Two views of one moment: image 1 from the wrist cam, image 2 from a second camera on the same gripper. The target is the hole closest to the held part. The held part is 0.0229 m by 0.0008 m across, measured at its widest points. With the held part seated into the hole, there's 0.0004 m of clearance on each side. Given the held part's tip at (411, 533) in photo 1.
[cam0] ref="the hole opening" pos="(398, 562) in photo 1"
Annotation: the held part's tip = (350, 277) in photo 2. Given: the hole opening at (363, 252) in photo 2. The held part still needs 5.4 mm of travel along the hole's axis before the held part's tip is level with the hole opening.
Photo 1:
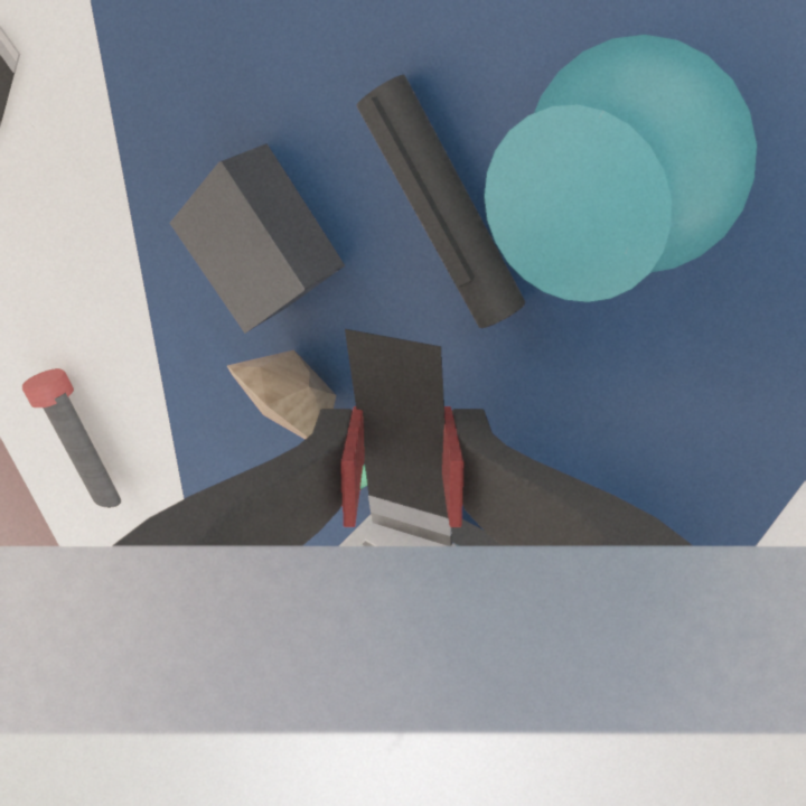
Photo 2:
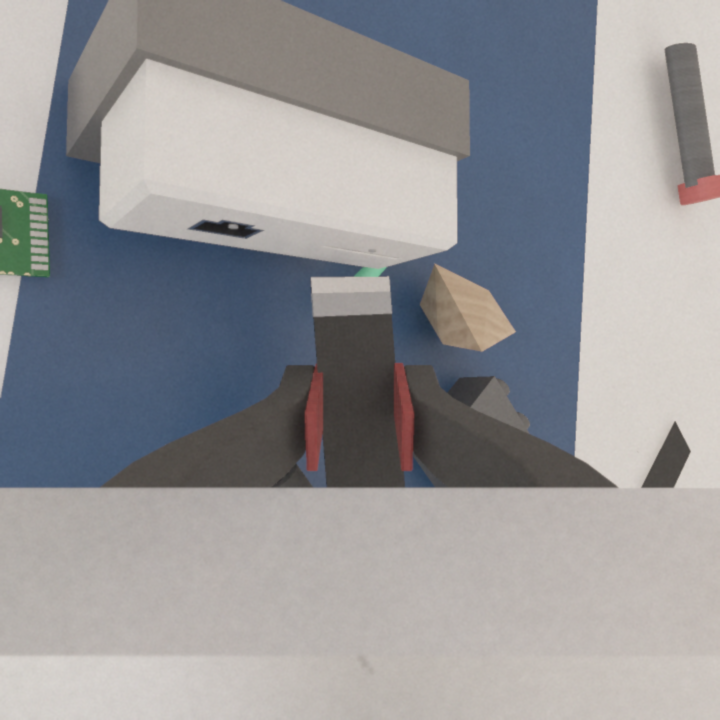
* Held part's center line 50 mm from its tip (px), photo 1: (395, 374)
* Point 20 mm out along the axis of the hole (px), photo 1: (398, 510)
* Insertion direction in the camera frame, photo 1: [0.00, 0.78, 0.63]
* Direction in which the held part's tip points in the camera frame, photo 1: [0.08, 0.81, 0.58]
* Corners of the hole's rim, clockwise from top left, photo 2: (322, 246), (325, 245), (400, 258), (396, 259)
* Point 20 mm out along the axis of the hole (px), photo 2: (363, 330)
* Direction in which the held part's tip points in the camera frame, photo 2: [-0.08, -1.00, 0.00]
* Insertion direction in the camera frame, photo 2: [0.00, -1.00, 0.06]
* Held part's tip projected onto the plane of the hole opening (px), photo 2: (350, 257)
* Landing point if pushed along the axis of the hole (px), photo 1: (411, 546)
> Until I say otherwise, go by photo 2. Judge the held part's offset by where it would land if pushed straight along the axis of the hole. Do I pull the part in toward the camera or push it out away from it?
Pull it in toward the camera, 5.2 mm.
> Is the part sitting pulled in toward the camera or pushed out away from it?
Pushed out away from the camera, 5.2 mm.
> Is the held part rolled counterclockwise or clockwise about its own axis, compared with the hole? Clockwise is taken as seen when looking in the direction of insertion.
Counterclockwise
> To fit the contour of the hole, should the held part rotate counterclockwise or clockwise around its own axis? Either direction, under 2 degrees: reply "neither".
Clockwise
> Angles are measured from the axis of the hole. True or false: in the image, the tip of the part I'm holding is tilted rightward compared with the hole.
False
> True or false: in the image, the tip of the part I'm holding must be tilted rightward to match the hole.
True
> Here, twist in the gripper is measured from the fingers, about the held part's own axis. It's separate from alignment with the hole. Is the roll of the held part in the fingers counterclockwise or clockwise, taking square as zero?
Clockwise
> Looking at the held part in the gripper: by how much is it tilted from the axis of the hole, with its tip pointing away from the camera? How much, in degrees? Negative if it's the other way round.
-3.4
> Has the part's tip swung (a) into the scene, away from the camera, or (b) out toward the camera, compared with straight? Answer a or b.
b
